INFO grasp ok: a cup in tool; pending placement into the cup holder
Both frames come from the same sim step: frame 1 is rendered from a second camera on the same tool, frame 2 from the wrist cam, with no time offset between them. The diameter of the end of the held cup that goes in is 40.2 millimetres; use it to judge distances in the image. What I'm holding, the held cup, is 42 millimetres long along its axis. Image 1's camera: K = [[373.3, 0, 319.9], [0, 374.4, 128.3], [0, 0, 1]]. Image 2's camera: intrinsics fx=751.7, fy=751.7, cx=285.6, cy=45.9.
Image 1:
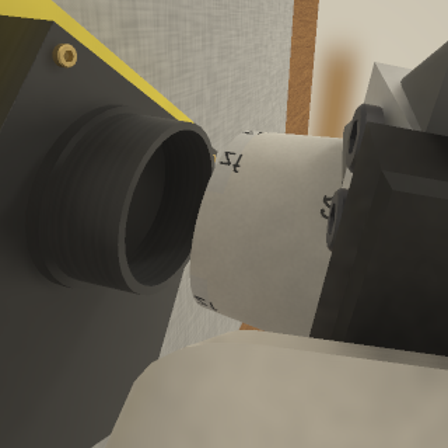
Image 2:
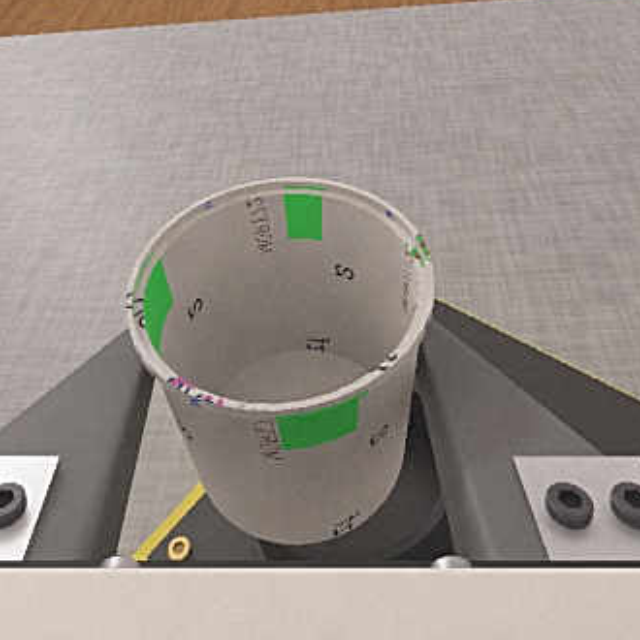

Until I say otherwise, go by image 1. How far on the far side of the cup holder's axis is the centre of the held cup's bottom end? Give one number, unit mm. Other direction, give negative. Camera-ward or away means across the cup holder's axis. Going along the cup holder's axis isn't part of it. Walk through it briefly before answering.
Image 1: leading end at (233, 214), cup holder at (176, 205)
Image 2: leading end at (299, 435), cup holder at (348, 450)
Let g be the gap along the axis, d the offset away from image 1's camera, and s the offset downward in image 1
s ≈ -0.2 mm
In image 1 it looks 12.9 mm out along the axis: 0.89 g + 0.46 d = 12.9
In image 2 it looks -8.9 mm across the axis (right is positive): 0.66 d + 0.75 s = -8.9
Solving: g = 21.3 mm, d = -13.3 mm
So: -13.3
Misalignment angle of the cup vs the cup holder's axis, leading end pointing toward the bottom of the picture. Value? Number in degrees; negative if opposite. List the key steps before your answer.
Leading end at (233, 214)
20 mm back along its center line: (315, 232)
If it were straight, that would be at (316, 230)
The difference has a component of 2.5 px toward the bottom of the picture
At about 4.55 px/mm, that's 2.5 / 4.55 = 0.5 mm
Its rear end leans asin(0.5 / 20) = 1° that way, so its leading end points toward the top of the picture
So: -1
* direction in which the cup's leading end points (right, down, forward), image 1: [-0.97, -0.17, 0.14]
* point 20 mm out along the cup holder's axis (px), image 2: (339, 389)
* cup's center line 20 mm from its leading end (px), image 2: (290, 364)
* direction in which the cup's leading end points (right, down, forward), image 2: [0.09, 0.88, 0.47]
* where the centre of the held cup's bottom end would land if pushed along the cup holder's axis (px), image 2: (311, 500)
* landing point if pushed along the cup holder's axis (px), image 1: (151, 199)
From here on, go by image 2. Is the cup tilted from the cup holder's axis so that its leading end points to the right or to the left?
left
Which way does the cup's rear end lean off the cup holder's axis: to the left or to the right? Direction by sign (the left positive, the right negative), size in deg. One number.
-2
